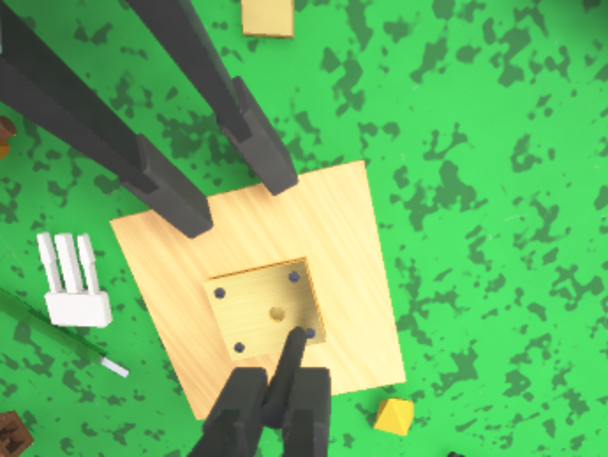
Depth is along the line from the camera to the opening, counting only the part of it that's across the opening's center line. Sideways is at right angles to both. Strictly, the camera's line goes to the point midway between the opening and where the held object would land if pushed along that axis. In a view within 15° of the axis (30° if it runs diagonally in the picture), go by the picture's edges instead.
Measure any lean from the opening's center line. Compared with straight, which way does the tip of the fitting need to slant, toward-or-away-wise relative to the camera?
Toward the camera
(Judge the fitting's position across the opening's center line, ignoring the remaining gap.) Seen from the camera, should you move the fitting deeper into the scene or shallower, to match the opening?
Shallower
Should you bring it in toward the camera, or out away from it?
In toward the camera
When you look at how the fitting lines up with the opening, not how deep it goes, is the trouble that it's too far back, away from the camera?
Yes
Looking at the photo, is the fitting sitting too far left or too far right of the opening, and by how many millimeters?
Too far right, 11.0 mm
